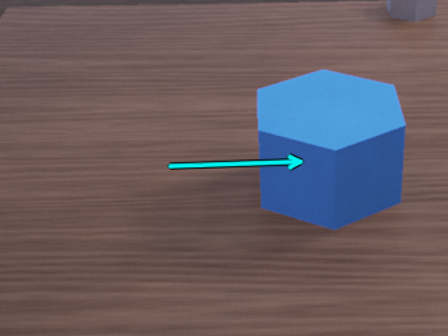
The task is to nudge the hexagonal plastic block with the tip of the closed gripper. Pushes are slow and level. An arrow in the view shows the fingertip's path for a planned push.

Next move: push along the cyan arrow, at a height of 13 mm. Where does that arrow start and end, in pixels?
From (170, 166) to (300, 161)

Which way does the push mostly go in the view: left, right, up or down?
right

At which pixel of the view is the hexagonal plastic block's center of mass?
(328, 145)

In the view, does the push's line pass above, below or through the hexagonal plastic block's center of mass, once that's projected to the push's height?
Through it

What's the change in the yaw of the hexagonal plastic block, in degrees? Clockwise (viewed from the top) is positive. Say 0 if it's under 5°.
0
